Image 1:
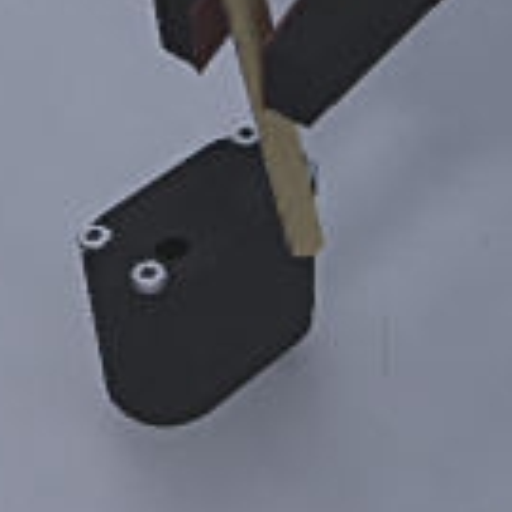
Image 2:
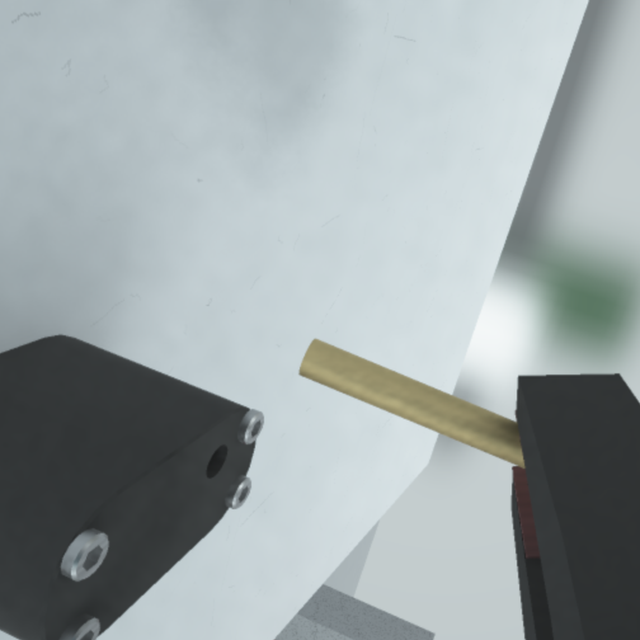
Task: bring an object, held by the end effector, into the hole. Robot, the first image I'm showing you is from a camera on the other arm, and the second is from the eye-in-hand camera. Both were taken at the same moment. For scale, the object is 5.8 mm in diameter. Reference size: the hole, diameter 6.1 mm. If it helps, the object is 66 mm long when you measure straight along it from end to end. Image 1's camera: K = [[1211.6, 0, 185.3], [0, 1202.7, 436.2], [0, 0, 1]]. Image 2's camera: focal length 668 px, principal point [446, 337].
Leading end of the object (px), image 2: [307, 356]
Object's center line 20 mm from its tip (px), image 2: [434, 409]
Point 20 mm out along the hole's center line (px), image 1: [162, 159]
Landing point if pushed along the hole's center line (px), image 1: [305, 305]
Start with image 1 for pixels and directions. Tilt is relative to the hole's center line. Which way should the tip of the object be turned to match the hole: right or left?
Left
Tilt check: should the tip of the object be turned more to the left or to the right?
left
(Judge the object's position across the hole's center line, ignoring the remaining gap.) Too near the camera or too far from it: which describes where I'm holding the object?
Too near the camera.
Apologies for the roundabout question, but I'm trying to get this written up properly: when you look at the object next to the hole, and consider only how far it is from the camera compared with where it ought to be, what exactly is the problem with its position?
It's too close to the camera
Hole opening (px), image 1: [172, 247]
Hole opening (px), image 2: [217, 461]
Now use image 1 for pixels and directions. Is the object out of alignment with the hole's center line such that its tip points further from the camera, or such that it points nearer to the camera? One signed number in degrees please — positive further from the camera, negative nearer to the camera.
1
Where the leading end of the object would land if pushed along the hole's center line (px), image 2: [222, 324]
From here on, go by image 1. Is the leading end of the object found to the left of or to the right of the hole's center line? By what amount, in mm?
Right, 23 mm
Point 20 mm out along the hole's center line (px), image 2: [322, 505]
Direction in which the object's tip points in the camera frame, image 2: [-0.92, -0.39, -0.02]
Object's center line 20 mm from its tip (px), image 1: [282, 149]
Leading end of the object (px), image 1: [305, 243]
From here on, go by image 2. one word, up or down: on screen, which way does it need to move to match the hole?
down
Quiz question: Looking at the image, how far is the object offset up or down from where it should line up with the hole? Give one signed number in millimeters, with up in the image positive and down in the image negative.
+20 mm
